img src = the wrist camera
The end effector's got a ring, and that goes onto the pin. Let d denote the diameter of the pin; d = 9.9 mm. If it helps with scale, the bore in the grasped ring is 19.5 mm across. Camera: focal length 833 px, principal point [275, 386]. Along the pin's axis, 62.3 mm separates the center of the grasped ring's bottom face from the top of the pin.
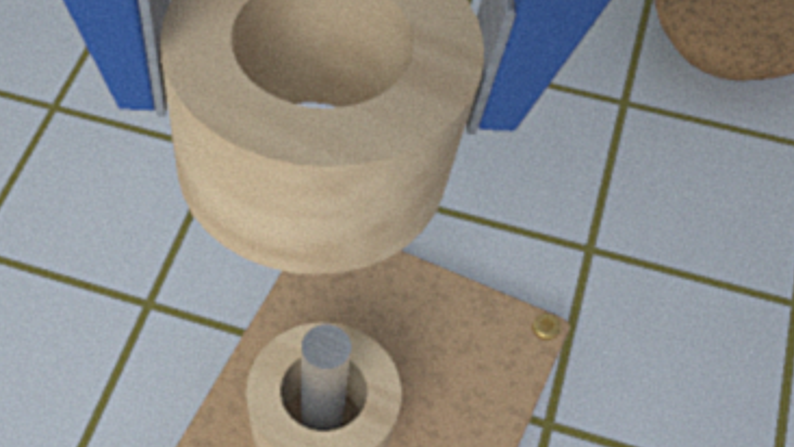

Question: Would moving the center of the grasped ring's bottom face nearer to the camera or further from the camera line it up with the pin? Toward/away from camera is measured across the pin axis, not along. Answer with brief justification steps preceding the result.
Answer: Bottom at [311, 161], pin at [326, 346]
Gap along the axis ≈ 62.3 mm
Pushed straight on, it lands at [308, 368]
Its miss has a component of 22.9 px nearer to the camera
Scale that way ≈ 4.57 px/mm
Offset = 22.9 / 4.57 = 5.0 mm
=> Further

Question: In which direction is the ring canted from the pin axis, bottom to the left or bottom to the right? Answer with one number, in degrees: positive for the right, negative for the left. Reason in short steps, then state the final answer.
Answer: Bottom at [311, 161]
10 mm back along its center line: [316, 103]
If it were straight, that would be at [312, 105]
The difference has a component of 3.9 px to the right
At about 8.59 px/mm, that's 3.9 / 8.59 = 0.5 mm
Its upper end leans asin(0.5 / 10) = 3° that way, so its bottom points to the left
=> -3

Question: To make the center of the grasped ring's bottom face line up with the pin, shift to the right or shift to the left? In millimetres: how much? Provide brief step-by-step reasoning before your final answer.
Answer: Bottom at [311, 161], pin at [326, 346]
Gap along the axis ≈ 62.3 mm
Pushed straight on, it lands at [308, 368]
Its miss has a component of 16.9 px to the left
Scale that way ≈ 5.09 px/mm
Offset = 16.9 / 5.09 = 3.3 mm
=> Right, 3.3 mm

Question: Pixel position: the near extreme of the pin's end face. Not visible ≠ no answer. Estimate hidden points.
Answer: [325, 369]

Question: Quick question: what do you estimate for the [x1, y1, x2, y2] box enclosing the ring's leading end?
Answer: [177, 62, 446, 274]

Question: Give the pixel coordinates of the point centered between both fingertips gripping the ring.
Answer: [317, 89]

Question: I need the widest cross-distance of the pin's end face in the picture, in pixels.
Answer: 50 px

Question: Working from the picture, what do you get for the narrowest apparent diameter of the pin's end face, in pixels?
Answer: 44 px

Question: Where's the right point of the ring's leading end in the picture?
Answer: [446, 168]

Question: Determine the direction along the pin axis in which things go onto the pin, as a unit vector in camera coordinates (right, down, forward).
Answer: [0.03, 0.40, 0.91]
